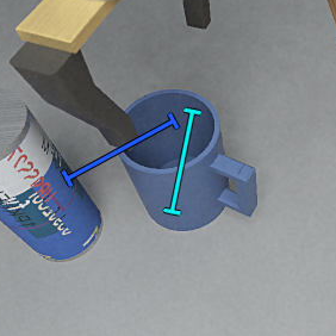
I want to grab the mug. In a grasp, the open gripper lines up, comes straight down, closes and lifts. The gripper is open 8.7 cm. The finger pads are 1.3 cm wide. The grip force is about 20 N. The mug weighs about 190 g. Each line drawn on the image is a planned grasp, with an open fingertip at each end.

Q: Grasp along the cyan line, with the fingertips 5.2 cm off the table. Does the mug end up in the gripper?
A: Yes
